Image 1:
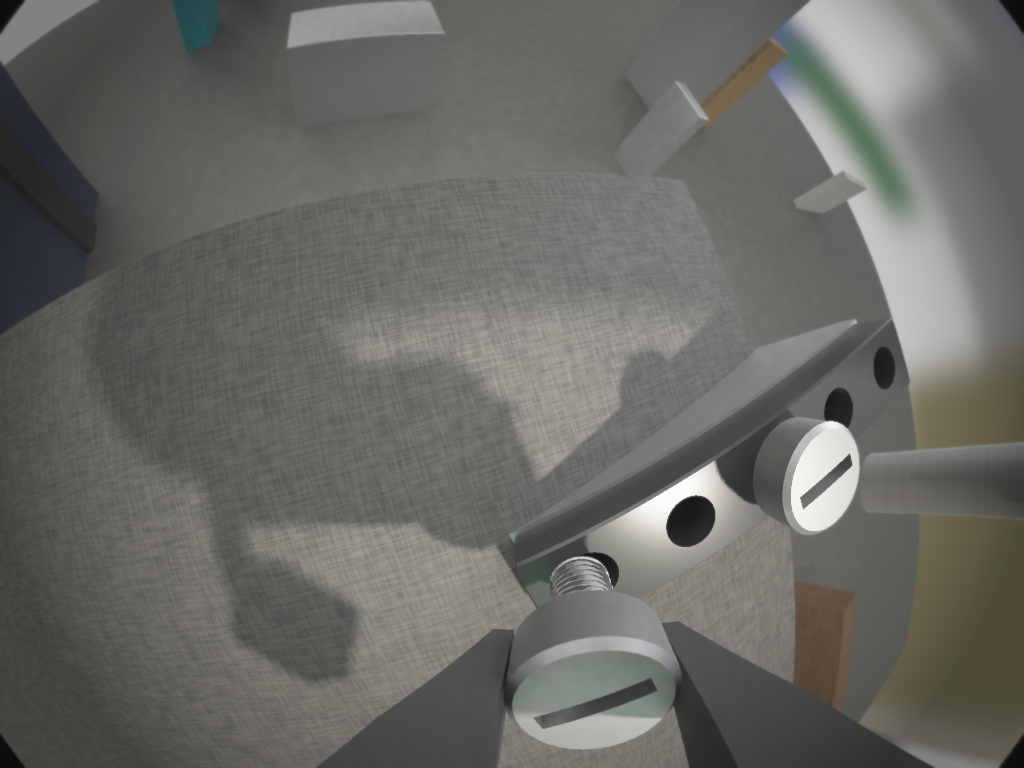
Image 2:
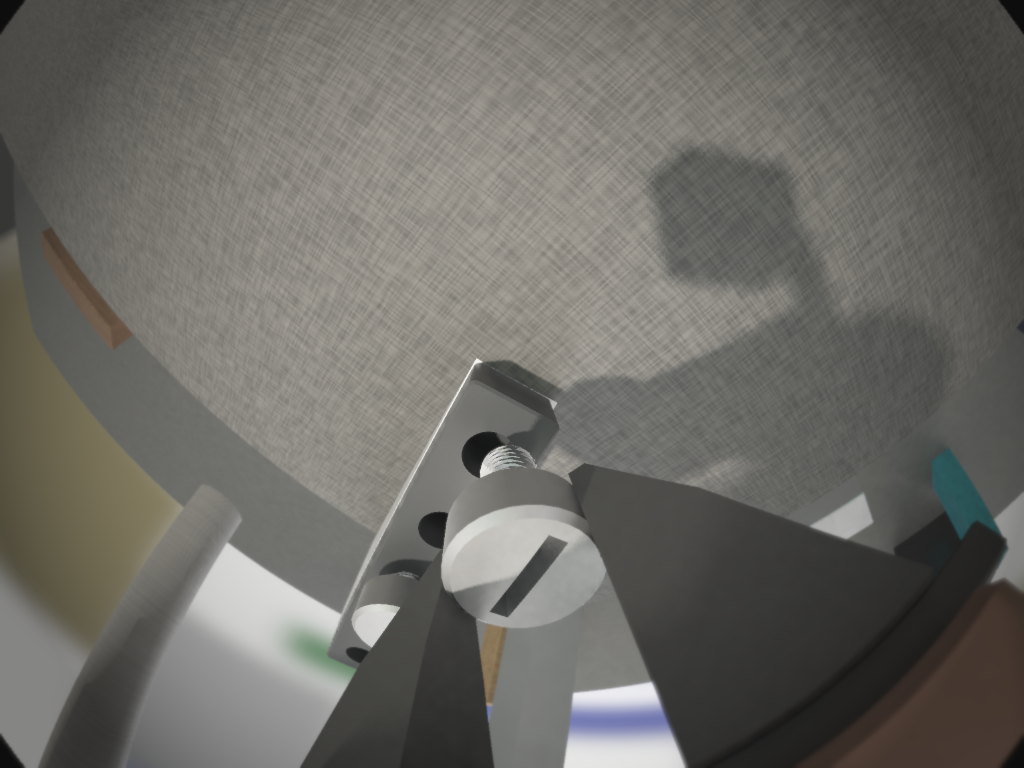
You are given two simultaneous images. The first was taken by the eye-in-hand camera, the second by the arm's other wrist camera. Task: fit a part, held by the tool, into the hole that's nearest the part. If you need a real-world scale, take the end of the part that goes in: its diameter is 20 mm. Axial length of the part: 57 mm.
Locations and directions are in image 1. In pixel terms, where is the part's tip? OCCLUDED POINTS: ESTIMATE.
[579, 580]
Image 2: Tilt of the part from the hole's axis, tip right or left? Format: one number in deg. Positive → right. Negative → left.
-3.1
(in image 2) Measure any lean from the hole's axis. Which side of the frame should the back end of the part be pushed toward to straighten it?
Left
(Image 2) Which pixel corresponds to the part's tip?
[508, 469]
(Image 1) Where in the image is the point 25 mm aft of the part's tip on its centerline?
[585, 623]
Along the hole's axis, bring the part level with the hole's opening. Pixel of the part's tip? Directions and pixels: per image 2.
[508, 457]
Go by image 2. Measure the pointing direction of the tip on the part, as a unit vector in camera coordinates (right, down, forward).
[-0.08, -0.23, 0.97]
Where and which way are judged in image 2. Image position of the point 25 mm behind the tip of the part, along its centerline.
[514, 506]
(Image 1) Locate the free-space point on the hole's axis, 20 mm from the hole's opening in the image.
[602, 606]
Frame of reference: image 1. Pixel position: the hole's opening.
[591, 577]
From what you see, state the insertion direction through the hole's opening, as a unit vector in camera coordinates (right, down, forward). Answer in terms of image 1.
[0.02, -0.01, 1.00]
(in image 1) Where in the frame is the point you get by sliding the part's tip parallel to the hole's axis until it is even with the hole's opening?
[576, 567]
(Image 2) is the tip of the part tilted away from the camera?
yes
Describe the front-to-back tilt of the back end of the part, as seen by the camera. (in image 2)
Leaning toward the camera
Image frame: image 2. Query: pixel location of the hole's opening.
[488, 456]
